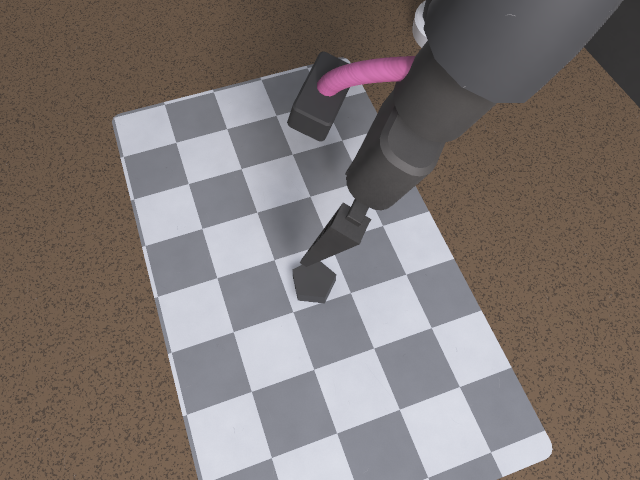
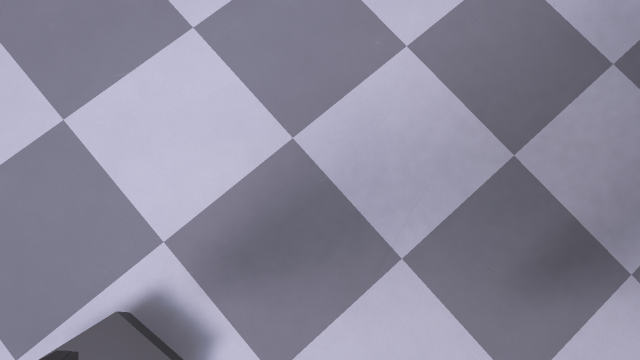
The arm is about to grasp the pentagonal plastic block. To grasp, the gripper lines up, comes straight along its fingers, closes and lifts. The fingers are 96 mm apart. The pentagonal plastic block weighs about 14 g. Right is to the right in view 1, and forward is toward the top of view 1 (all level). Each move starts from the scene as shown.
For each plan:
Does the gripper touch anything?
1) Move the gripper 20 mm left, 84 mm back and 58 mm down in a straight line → Yes.
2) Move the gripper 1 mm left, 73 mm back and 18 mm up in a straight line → No.
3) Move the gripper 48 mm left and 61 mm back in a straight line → No.
